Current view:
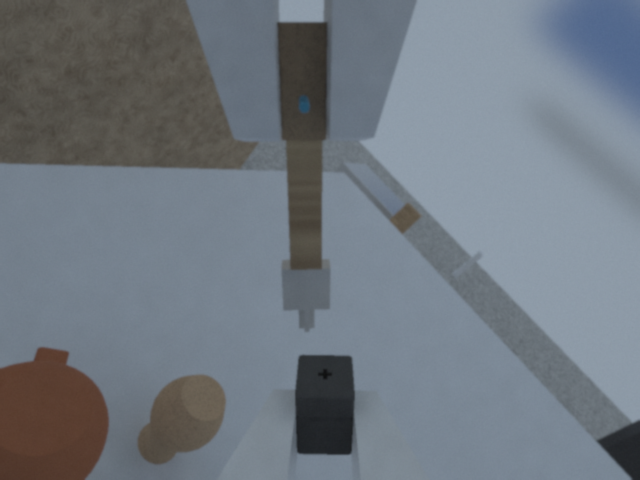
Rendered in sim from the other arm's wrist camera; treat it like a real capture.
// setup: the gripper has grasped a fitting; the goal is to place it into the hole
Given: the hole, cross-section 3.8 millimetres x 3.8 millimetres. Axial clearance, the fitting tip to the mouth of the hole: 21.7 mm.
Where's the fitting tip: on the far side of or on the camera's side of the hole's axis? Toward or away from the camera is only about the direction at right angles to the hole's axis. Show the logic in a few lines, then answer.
Tip at (306, 327), hole at (325, 374)
Gap along the axis ≈ 21.7 mm
Pushed straight in, it lands at (307, 394)
Its miss has a component of 20.5 px towards the camera
Scale that way ≈ 2.94 px/mm
Offset = 20.5 / 2.94 = 7.0 mm
=> camera's side

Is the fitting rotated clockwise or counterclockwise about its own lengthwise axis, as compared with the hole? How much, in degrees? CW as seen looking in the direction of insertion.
counterclockwise, 4 degrees

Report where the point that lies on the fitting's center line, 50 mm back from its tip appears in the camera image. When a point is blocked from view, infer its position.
(303, 97)

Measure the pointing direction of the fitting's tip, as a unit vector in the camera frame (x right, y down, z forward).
[0.00, 0.90, 0.44]

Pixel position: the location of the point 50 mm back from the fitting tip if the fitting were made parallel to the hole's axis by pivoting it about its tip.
(303, 97)

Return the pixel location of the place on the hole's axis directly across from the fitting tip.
(325, 308)

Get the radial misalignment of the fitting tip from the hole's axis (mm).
8.3 mm
